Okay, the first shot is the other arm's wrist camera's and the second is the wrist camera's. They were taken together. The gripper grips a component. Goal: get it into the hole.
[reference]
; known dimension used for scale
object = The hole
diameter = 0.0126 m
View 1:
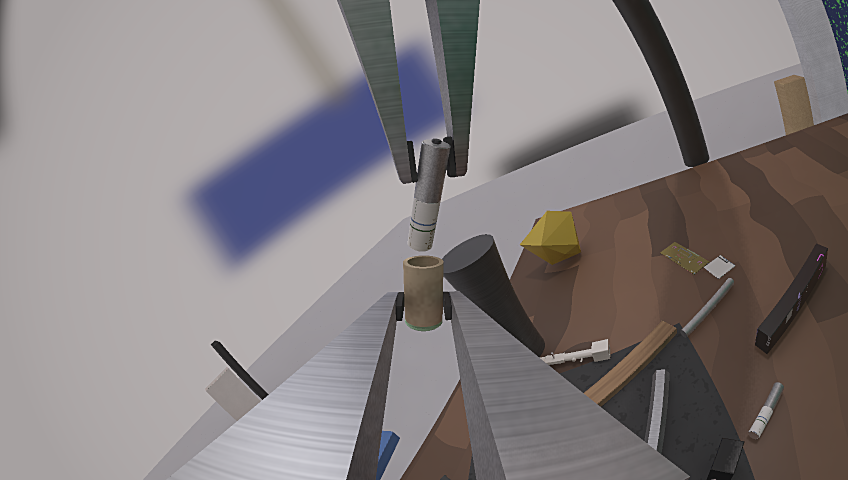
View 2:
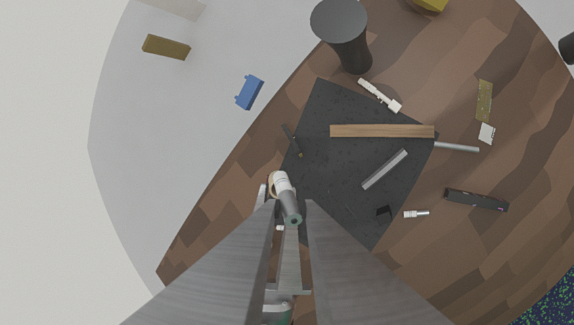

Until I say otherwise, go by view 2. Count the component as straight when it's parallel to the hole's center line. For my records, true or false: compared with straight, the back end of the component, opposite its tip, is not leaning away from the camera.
False

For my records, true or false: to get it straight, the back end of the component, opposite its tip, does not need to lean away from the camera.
True

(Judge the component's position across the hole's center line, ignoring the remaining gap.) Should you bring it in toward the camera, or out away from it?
Out away from it
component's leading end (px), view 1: (419, 245)
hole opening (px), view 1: (423, 261)
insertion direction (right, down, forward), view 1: [0.01, 0.97, 0.25]
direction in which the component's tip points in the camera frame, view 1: [-0.14, 0.83, 0.53]
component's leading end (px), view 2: (280, 176)
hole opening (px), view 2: (279, 189)
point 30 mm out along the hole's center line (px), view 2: (283, 204)
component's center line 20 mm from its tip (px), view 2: (285, 193)
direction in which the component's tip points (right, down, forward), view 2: [-0.20, -0.49, 0.85]
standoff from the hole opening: 4 mm
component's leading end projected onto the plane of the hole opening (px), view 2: (279, 175)
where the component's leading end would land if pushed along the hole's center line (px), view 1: (419, 253)

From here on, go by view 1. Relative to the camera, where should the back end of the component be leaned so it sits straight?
Away from the camera

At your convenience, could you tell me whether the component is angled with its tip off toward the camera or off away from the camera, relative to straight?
Away
